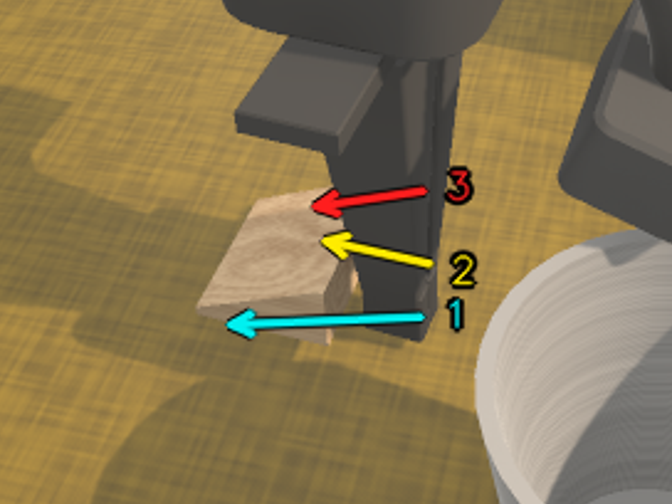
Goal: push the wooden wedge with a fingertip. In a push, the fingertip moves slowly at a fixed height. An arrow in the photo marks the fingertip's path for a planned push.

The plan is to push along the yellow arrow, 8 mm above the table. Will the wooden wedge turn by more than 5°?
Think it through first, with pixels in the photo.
The push goes from (429, 263) to (326, 241).
In the photo, it goes mostly left.
The center of mass is at (305, 258).
The push's line passes above the center of mass.
Pushing left, above the center of mass, turns it counterclockwise.
Answer: Yes
